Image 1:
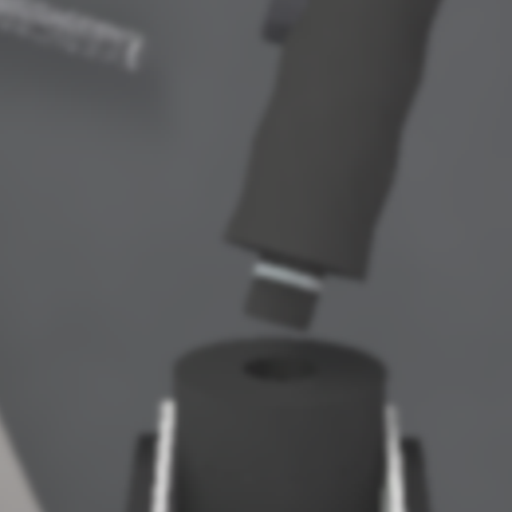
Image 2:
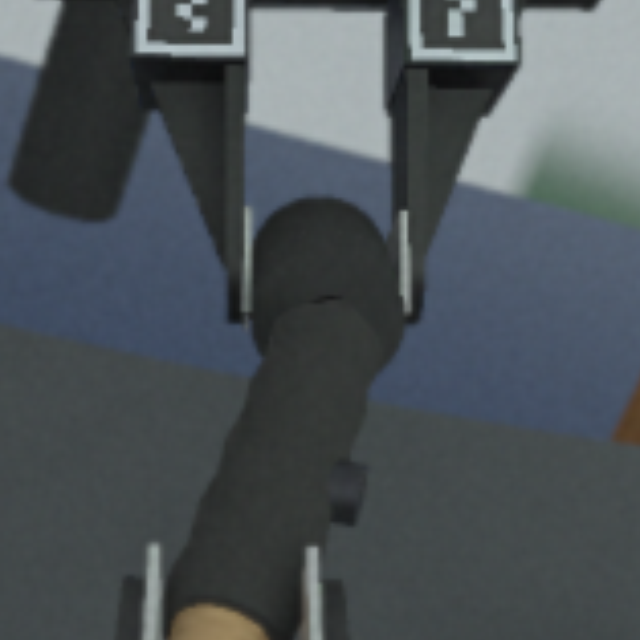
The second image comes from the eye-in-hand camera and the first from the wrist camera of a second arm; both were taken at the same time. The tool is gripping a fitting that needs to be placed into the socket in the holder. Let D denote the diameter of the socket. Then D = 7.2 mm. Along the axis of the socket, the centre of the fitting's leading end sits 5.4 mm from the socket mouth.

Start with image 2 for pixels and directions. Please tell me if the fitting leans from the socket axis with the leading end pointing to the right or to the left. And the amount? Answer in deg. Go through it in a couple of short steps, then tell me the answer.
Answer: Leading end at (336, 317)
50 mm back along its center line: (226, 623)
If it were straight, that would be at (375, 523)
The difference has a component of 170.5 px to the left
At about 10.74 px/mm, that's 170.5 / 10.74 = 15.9 mm
Its back end leans asin(15.9 / 50) = 19° that way, so its leading end points to the right
=> Right, 19°

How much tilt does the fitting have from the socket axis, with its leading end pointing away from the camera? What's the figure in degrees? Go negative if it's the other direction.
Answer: -14

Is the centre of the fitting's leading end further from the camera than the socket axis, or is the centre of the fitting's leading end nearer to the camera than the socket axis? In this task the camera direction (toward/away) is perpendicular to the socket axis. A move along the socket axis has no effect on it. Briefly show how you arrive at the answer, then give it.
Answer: Image 2: leading end at (336, 317), socket at (328, 321)
Image 1: leading end at (274, 324), socket at (280, 368)
Let g be the gap along the axis, d the offset away from image 2's camera, and s the offset to the right in image 2
s ≈ 1.1 mm
In image 2 it looks -0.3 mm out along the axis: 0.38 g + 0.92 d - 0.01 s = -0.3
In image 1 it looks 4.2 mm out along the axis: 0.94 g + 0.32 d - 0.07 s = 4.2
Solving: g = 5.4 mm, d = -2.6 mm
=> Nearer

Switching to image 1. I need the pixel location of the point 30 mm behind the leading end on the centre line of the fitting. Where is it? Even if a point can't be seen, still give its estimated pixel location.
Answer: (362, 26)

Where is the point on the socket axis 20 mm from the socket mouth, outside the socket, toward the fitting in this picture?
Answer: (283, 166)

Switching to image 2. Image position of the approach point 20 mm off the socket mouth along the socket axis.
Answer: (339, 385)

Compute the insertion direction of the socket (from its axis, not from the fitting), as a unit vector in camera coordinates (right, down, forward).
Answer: [-0.04, -0.20, 0.98]

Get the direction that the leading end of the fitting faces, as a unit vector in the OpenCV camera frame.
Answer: [0.24, -0.46, 0.86]

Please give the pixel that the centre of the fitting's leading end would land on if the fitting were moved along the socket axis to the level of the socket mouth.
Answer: (333, 302)

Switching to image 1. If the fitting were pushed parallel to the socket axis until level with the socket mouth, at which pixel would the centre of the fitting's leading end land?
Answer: (274, 378)
